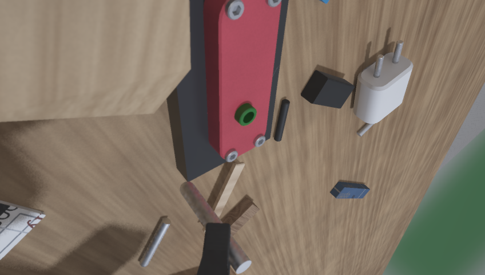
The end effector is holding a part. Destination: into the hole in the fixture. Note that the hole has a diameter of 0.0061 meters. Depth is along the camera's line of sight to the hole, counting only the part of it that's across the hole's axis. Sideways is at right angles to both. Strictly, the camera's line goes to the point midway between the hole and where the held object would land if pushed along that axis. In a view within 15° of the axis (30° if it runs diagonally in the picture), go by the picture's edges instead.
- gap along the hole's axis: 14.9 mm

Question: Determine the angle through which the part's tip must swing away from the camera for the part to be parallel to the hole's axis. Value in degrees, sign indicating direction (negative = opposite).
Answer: -3

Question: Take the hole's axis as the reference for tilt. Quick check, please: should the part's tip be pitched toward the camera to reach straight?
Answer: Yes
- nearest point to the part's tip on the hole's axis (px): (270, 137)
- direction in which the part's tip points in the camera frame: [-0.57, -0.57, 0.59]
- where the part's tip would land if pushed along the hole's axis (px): (164, 158)
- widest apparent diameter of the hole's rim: 14 px
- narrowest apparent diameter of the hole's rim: 8 px

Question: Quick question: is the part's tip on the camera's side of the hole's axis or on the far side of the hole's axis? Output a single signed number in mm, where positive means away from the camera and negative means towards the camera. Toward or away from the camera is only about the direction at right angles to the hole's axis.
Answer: -18.5

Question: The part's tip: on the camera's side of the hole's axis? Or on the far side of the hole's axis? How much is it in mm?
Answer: camera's side, 18.5 mm
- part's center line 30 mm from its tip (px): (228, 246)
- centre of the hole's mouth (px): (248, 117)
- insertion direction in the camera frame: [-0.60, -0.59, 0.54]
